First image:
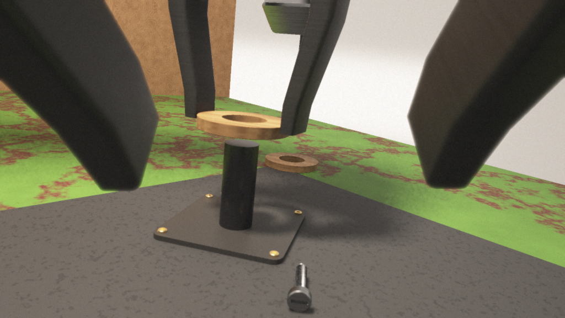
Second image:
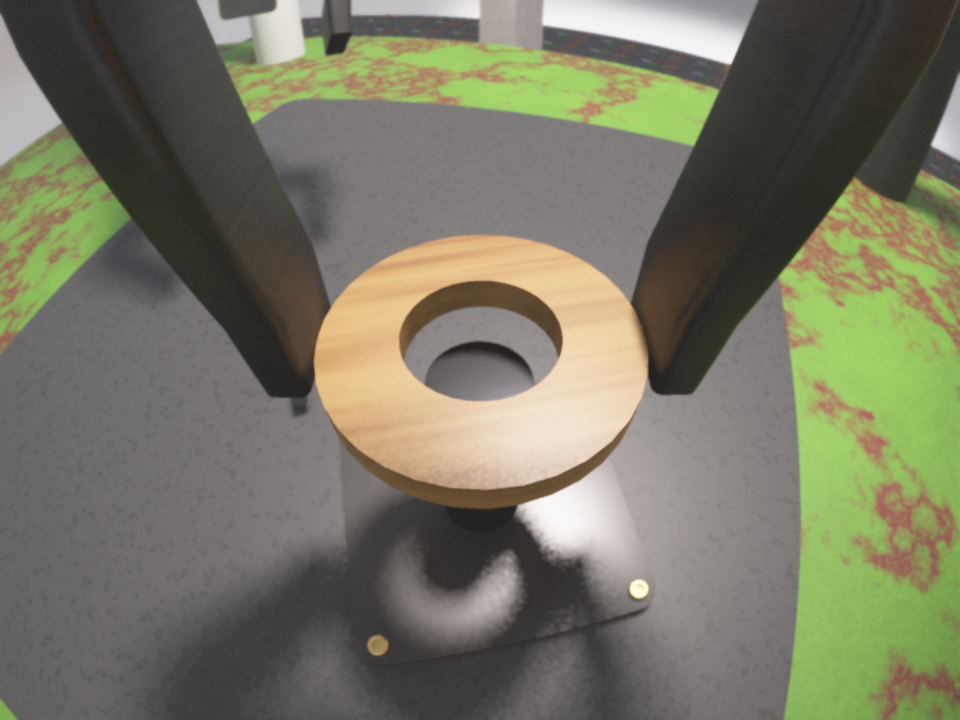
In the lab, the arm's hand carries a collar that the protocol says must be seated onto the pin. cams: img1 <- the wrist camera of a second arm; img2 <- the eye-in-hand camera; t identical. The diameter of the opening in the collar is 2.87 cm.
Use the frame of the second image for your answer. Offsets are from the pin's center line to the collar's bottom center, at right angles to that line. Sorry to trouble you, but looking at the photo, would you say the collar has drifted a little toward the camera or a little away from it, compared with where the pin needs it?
toward
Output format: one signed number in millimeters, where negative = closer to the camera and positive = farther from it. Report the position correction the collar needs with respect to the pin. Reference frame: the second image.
1.5
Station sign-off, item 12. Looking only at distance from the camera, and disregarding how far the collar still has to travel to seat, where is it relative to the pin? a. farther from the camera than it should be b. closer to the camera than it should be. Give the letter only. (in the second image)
b
